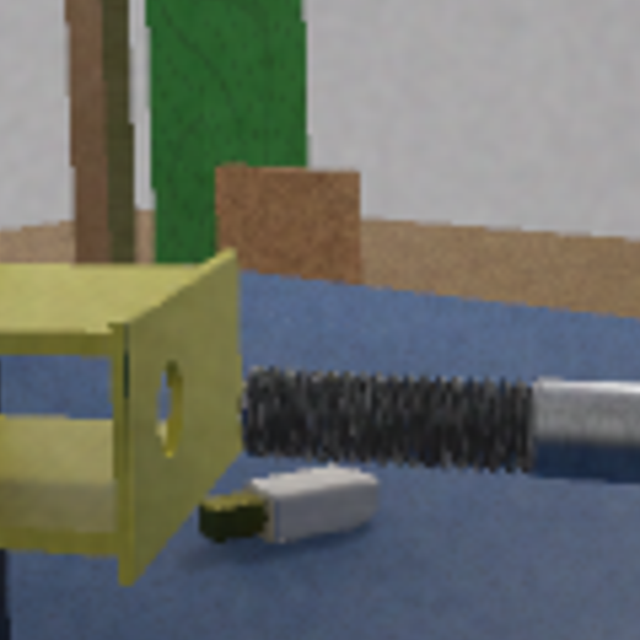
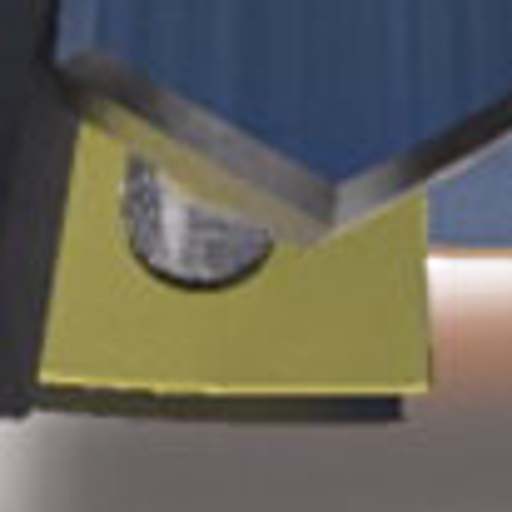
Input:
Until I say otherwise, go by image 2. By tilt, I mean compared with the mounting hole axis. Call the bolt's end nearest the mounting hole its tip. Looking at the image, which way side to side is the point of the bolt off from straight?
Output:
Left
